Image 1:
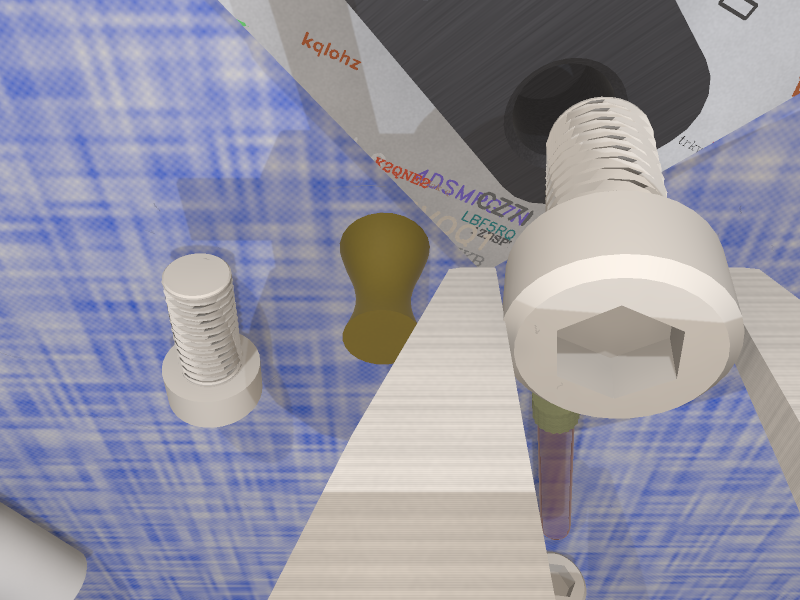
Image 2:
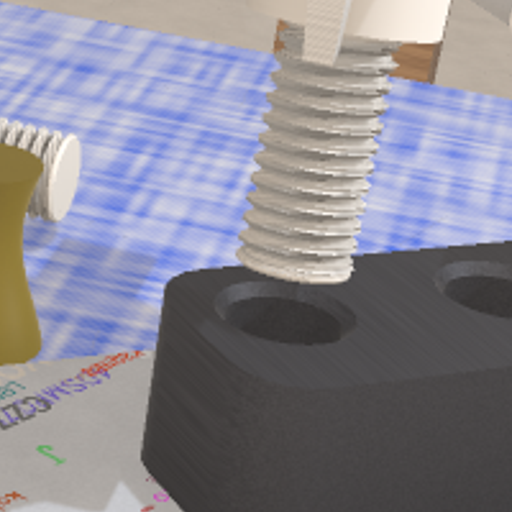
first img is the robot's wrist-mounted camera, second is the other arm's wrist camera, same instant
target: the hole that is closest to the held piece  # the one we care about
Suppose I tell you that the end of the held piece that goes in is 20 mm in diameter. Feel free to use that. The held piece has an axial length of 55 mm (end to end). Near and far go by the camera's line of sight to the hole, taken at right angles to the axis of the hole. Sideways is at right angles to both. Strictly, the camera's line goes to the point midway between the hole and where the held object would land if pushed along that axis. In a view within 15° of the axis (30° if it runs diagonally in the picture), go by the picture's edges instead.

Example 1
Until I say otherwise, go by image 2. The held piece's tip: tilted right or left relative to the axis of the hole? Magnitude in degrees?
1 deg left
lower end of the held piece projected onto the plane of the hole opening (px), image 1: [588, 116]
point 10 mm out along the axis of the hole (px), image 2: [295, 257]
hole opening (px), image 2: [285, 312]
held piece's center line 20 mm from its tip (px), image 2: [317, 145]
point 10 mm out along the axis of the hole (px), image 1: [574, 143]
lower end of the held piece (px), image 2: [292, 267]
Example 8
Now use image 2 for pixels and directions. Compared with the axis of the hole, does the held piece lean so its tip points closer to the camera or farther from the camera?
closer
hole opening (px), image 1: [565, 117]
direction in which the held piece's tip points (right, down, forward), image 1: [0.17, -0.68, 0.72]
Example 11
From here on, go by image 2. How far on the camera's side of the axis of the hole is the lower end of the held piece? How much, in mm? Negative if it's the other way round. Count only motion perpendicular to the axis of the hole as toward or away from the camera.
+5
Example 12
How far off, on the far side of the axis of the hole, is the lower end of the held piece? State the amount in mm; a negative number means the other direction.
-5
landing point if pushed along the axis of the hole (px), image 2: [282, 323]
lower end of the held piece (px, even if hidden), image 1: [598, 142]
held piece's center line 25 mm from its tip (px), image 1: [605, 221]
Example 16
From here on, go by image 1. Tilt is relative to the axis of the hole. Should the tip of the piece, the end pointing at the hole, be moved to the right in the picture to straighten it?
No
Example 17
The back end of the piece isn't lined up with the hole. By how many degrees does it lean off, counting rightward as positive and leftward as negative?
-8°
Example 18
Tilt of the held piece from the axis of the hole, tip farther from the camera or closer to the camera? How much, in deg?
5 deg farther
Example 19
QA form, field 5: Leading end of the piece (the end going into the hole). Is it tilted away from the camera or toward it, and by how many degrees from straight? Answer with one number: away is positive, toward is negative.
5°
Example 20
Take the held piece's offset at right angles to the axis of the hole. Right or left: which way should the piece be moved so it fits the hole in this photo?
left
